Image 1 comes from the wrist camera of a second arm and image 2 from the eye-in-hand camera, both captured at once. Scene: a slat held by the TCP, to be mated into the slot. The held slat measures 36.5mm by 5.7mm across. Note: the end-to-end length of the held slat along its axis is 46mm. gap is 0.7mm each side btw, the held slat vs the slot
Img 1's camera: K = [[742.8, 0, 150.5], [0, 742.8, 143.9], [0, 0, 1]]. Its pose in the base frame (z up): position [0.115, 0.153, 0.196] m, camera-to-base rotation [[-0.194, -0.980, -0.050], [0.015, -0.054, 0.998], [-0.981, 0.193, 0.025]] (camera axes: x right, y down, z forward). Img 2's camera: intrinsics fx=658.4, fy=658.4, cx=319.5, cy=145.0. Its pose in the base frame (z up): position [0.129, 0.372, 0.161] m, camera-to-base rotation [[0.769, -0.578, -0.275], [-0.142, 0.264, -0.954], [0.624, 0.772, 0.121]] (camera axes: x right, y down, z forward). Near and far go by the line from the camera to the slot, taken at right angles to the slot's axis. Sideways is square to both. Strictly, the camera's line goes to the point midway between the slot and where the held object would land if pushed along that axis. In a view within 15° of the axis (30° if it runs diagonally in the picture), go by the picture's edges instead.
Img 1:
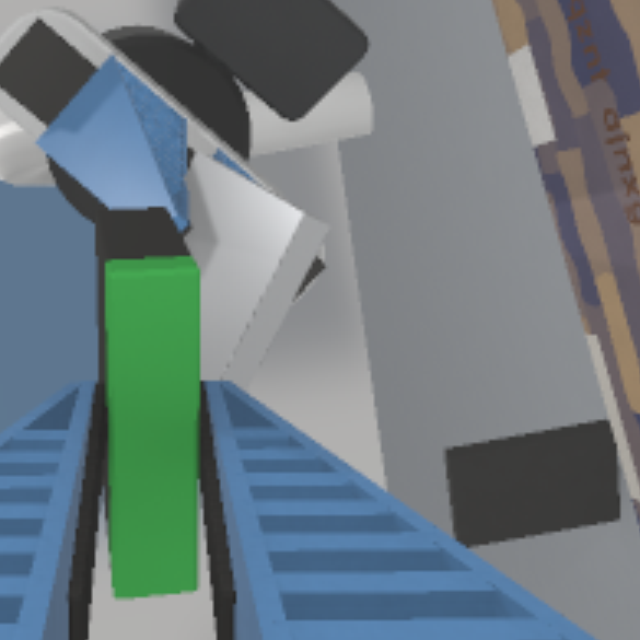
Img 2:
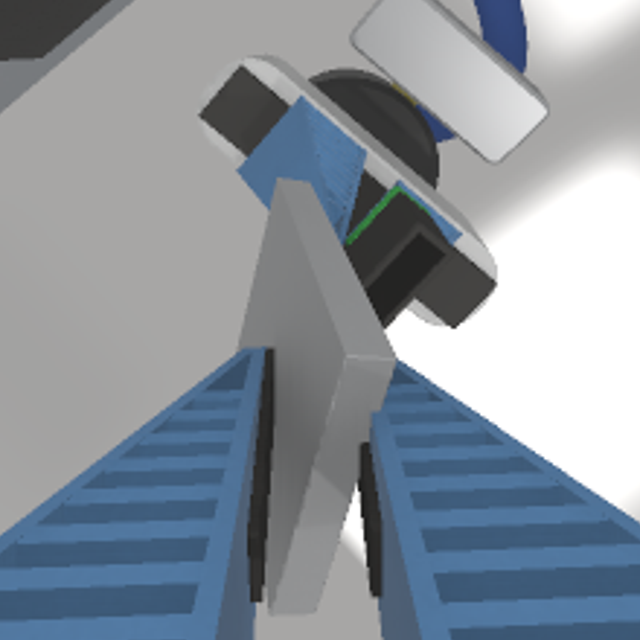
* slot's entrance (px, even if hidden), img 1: (133, 344)
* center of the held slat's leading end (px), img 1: (266, 321)
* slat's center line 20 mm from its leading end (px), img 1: (217, 275)
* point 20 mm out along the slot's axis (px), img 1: (121, 290)
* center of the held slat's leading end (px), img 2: (270, 275)
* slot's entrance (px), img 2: (366, 315)
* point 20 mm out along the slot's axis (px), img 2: (382, 375)
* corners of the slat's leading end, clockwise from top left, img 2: (277, 176), (309, 181), (264, 363), (233, 361)
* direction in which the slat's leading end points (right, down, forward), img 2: [-0.21, -0.34, 0.92]
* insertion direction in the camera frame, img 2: [-0.06, -0.24, 0.97]
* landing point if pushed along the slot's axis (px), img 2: (270, 255)
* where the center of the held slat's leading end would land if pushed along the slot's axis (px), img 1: (282, 346)

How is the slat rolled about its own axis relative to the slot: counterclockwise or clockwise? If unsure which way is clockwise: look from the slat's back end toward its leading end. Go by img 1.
counterclockwise

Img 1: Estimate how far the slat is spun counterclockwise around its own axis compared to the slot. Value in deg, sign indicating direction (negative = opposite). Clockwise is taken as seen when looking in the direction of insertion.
27.8

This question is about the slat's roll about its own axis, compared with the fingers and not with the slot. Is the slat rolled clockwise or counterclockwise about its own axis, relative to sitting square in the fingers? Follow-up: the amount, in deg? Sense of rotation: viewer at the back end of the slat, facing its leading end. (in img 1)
14.7° clockwise

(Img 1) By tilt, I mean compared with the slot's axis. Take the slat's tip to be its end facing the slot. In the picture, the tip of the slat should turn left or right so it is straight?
left

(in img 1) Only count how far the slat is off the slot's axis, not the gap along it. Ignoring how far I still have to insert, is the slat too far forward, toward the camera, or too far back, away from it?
It's too far back.

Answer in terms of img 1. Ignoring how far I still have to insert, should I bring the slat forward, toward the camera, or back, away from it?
I should bring it forward.

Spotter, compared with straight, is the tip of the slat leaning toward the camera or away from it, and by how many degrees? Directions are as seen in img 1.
Away from the camera, 4.7°
